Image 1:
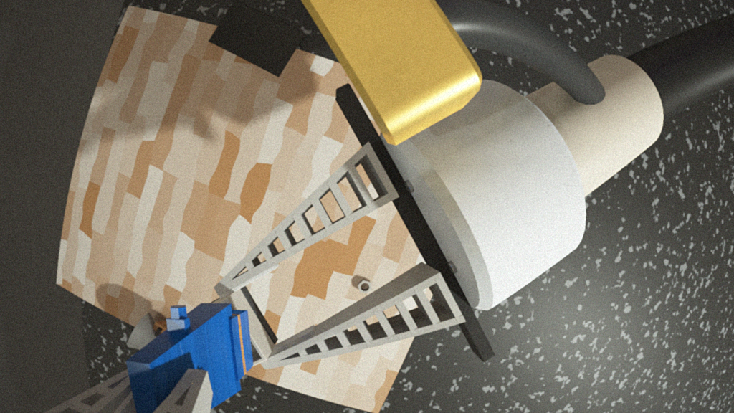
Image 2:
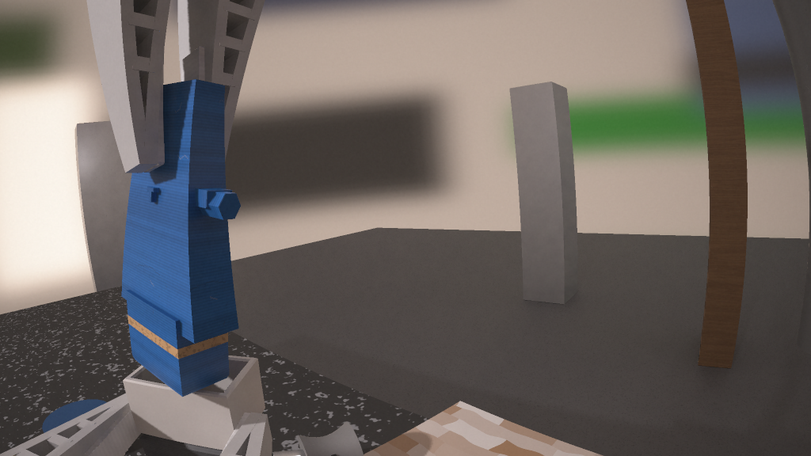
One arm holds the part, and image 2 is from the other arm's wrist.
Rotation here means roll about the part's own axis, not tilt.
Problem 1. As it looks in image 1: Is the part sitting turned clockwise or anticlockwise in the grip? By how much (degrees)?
4 deg anticlockwise
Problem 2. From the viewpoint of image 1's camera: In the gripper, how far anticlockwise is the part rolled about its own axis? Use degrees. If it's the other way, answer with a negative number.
4
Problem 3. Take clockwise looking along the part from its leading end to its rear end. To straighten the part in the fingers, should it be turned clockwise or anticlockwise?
anticlockwise
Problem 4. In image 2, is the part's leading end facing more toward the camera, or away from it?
away
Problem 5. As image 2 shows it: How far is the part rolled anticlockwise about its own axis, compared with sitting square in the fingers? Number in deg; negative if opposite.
4
